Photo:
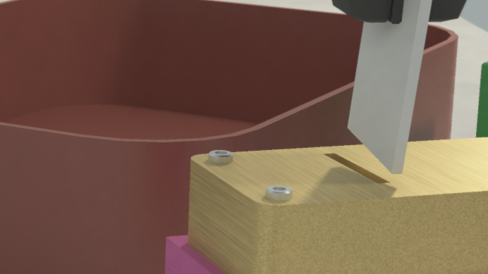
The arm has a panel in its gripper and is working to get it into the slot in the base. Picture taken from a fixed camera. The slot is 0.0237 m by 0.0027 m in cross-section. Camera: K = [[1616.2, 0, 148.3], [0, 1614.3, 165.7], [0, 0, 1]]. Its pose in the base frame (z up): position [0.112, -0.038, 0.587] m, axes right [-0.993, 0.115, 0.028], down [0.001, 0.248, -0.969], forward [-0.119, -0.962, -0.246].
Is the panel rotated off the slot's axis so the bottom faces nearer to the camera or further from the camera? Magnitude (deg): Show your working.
Bottom at (373, 150)
20 mm back along its center line: (389, 52)
If it were straight, that would be at (380, 48)
The difference has a component of 2.3 px nearer to the camera
At about 0.9 px/mm, that's 2.3 / 0.9 = 2.6 mm
Its top leans asin(2.6 / 20) = 7° that way, so its bottom points further from the camera
=> further, 7°
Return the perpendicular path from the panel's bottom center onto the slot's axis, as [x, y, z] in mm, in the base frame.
[3.2, -0.7, 0.0]
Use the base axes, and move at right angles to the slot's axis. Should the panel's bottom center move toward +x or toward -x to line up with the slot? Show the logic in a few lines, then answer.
Move to the right ≈ -3.3 mm, along [-0.97, 0.26, 0.00]
Move further from the camera ≈ -0.2 mm, along [-0.26, -0.97, 0.00]
x: -3.3 × -0.97 + -0.2 × -0.26 = 3.3 mm
=> +x
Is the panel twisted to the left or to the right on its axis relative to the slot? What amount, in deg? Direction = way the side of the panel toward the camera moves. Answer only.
left, 5°
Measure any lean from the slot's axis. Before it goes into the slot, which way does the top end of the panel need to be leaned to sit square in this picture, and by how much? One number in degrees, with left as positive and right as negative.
5°
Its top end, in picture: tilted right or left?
right
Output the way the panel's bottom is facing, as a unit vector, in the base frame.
[0.05, -0.15, -0.99]
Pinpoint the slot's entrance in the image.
(355, 167)
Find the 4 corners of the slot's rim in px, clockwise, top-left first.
(322, 153), (334, 153), (390, 182), (378, 183)
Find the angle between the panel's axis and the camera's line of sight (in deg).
69°
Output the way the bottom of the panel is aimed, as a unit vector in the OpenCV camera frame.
[-0.10, 0.92, 0.38]
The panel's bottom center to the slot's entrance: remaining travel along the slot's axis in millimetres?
3.6 mm
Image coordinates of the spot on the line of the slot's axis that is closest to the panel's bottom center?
(356, 149)
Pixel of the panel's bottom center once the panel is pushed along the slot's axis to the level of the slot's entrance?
(372, 168)
